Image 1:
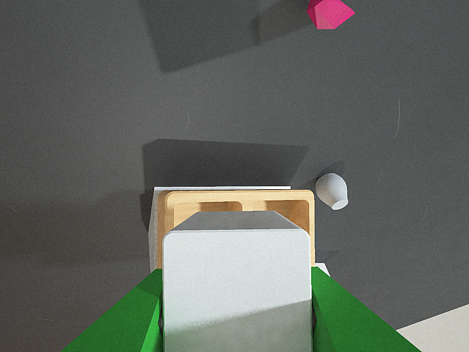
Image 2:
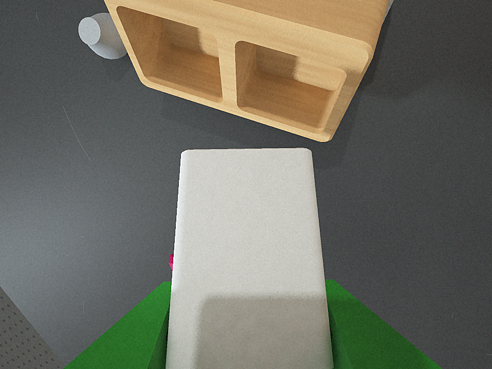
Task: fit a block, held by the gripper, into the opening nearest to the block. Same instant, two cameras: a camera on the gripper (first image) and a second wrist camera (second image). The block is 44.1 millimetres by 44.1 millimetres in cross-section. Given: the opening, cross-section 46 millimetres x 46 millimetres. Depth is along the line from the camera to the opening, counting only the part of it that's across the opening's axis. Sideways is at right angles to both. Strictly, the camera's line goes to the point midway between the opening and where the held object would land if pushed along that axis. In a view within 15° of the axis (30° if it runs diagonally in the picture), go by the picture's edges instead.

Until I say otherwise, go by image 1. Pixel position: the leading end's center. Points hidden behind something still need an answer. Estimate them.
(236, 254)

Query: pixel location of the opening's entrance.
(209, 237)

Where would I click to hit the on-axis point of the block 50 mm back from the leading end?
(236, 288)

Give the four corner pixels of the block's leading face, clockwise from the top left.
(194, 212), (277, 211), (279, 296), (194, 297)

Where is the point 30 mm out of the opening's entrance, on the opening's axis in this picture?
(224, 246)

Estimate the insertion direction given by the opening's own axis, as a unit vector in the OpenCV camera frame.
[-0.36, 0.03, 0.93]

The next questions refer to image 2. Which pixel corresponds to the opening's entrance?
(283, 93)

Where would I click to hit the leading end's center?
(246, 174)

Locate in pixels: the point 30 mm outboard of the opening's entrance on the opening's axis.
(261, 148)

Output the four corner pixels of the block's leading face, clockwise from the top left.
(181, 149), (311, 147), (293, 192), (200, 194)

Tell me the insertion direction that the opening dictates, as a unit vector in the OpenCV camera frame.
[0.35, -0.87, 0.35]

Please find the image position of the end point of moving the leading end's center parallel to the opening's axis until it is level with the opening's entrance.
(281, 90)

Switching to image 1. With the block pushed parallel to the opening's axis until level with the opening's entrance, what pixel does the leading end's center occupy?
(211, 239)

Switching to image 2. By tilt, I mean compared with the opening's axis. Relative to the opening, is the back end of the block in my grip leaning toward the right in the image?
Yes

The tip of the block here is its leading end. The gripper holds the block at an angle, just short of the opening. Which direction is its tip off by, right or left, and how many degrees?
Left, 21 degrees

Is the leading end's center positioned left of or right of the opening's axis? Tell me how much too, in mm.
Left, 1.6 mm

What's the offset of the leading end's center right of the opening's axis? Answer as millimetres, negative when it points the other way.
-1.6
